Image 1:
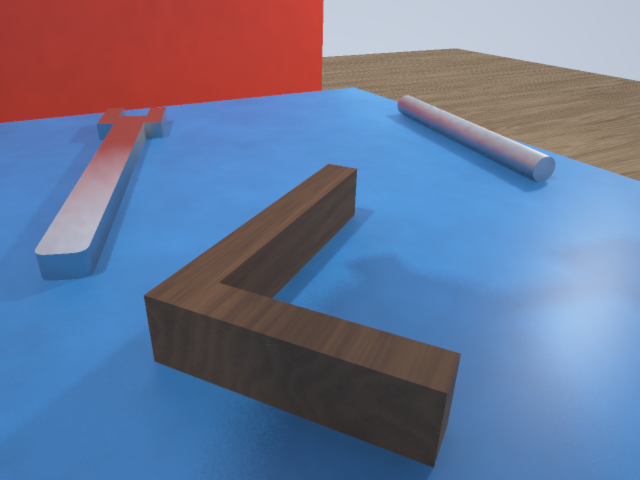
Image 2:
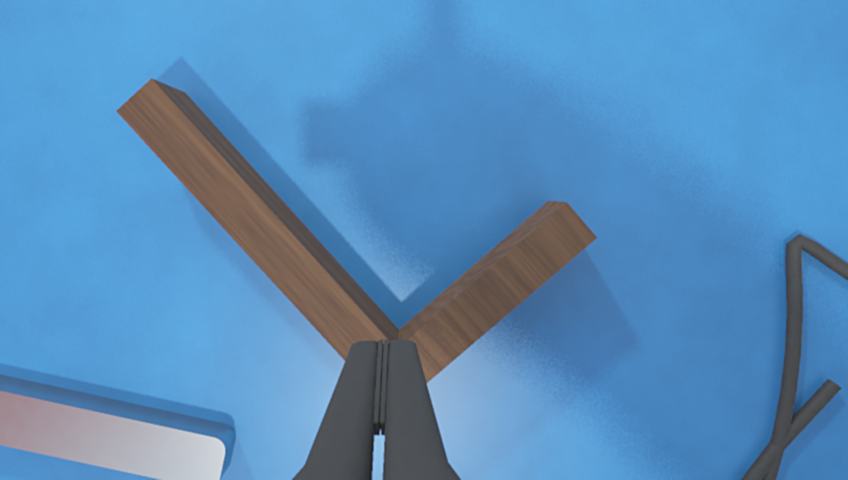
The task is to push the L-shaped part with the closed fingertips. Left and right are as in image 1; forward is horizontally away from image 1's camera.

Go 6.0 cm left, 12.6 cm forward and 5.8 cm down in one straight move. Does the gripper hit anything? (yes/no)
no
